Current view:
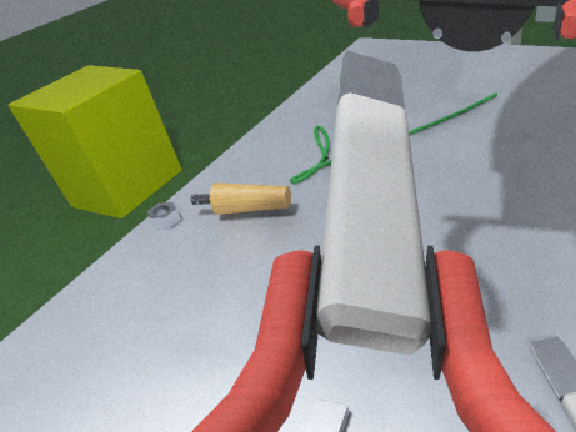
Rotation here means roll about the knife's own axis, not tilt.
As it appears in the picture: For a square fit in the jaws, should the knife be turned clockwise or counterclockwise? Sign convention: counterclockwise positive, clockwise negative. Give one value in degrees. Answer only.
16
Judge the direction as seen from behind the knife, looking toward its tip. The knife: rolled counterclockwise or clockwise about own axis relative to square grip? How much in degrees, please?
16° clockwise
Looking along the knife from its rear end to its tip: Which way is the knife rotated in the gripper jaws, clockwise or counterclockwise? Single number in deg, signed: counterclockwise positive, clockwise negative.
-16
